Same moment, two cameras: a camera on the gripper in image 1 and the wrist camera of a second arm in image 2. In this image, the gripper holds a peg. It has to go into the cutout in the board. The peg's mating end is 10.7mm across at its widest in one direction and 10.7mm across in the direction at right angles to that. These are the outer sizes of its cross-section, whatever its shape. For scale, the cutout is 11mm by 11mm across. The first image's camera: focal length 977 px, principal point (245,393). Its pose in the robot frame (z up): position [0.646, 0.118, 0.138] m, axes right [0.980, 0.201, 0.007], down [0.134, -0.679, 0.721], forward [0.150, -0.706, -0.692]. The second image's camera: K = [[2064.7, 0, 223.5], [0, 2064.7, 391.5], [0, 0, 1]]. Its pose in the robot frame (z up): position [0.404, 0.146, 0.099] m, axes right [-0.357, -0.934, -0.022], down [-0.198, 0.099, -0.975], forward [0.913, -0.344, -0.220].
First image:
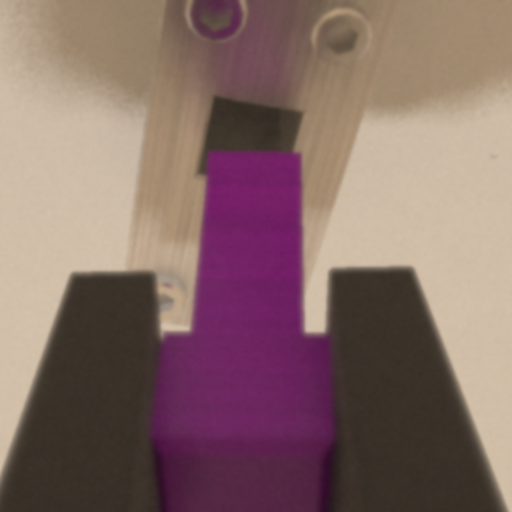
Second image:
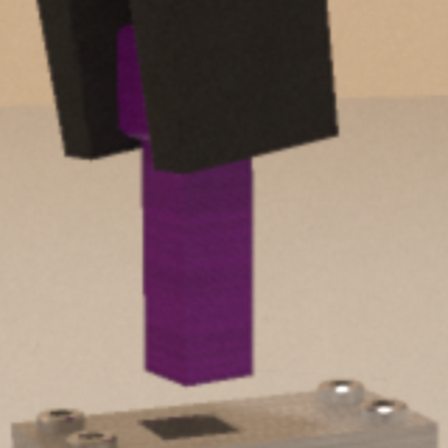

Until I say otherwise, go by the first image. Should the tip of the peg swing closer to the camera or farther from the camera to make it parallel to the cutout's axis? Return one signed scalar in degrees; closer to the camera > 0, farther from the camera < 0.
0
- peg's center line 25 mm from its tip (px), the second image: (196,190)
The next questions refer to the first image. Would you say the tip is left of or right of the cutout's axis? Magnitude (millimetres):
right, 1 mm
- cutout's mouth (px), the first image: (249,146)
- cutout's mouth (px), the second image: (191,426)
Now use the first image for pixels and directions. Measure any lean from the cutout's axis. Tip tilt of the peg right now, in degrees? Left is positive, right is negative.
-2°
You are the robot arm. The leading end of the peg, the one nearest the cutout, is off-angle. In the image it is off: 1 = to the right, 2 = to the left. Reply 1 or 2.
1
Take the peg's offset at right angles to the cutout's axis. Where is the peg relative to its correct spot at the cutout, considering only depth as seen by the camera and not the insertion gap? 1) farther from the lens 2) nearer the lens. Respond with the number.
1
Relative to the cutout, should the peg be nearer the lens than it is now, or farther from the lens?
Nearer
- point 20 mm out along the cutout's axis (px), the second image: (187,280)
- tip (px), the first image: (255,191)
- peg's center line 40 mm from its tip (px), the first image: (245,444)
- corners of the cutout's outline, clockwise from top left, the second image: (140,421), (215,413), (244,430), (166,439)
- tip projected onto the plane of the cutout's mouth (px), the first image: (254,158)
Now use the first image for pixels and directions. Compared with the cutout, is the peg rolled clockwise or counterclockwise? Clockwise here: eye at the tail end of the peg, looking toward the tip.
counterclockwise
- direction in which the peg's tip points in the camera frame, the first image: [0.03, -0.72, 0.70]
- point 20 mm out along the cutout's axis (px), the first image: (251,247)
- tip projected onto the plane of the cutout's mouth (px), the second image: (199,423)
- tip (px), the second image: (198,373)
